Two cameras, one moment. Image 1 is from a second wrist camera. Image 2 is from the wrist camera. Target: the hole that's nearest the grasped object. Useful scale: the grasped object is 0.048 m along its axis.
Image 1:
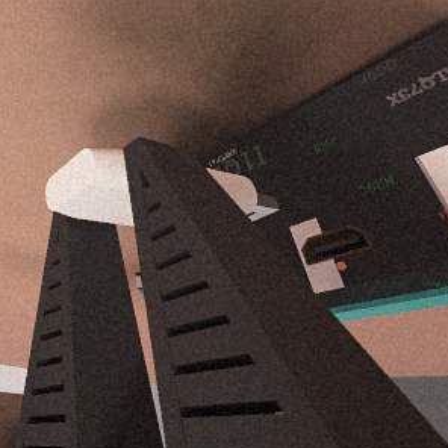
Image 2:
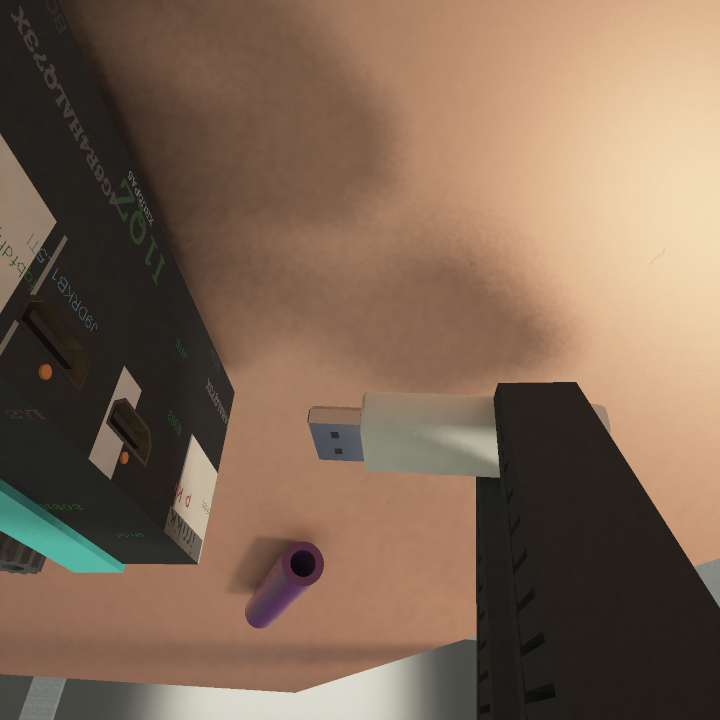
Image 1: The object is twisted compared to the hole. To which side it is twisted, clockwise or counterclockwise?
Counterclockwise

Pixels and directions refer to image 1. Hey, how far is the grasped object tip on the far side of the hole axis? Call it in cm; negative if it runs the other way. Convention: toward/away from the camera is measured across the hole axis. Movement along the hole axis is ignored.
-0.19

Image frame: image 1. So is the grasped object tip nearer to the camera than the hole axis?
yes

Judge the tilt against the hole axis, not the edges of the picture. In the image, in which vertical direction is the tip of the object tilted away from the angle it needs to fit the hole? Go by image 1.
Up

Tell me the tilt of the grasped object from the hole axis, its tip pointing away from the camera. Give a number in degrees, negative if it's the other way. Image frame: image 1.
1.7
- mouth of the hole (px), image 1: (333, 244)
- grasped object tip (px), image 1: (248, 212)
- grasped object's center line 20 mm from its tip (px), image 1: (180, 200)
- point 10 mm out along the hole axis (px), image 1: (305, 237)
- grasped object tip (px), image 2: (314, 430)
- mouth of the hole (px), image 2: (132, 430)
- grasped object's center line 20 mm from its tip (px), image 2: (427, 435)
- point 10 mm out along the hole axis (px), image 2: (188, 429)
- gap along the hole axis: 3.17 cm
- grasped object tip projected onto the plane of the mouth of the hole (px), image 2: (141, 432)
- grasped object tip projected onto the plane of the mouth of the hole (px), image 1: (343, 235)
